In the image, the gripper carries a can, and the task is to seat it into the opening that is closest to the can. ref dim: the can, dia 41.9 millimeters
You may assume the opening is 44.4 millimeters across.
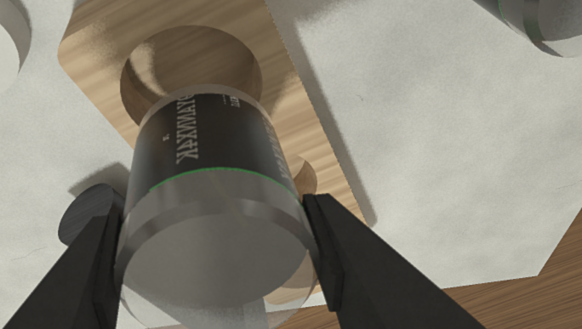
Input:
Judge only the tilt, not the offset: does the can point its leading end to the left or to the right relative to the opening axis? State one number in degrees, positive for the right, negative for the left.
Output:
0
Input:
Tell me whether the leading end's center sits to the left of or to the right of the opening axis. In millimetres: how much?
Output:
Right, 2.8 mm
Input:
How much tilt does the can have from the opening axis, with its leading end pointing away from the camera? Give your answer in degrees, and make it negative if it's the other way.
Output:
8
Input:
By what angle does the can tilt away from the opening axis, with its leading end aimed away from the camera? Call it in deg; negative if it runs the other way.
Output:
8
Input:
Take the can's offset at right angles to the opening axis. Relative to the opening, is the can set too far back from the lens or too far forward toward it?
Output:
Too far back from the lens, 10.7 mm.
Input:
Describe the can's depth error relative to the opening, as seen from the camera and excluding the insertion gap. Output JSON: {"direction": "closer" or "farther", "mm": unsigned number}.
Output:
{"direction": "farther", "mm": 10.7}
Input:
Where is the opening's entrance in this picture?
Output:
x=192, y=90
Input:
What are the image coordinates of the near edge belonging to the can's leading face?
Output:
x=201, y=87
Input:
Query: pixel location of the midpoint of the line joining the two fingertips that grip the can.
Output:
x=213, y=220
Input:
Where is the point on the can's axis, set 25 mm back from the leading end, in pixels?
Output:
x=211, y=196
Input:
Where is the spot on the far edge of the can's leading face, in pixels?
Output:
x=210, y=192
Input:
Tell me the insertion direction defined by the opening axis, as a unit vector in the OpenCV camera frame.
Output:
[-0.09, -0.62, 0.78]
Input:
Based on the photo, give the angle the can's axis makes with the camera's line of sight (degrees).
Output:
33°
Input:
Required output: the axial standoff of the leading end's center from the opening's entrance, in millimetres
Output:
13.4 mm
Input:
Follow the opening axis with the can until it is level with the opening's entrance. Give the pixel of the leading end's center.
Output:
x=203, y=117
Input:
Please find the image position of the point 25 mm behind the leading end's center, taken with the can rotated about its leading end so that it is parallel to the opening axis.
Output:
x=212, y=206
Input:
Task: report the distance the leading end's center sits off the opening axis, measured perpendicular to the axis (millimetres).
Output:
11.1 mm
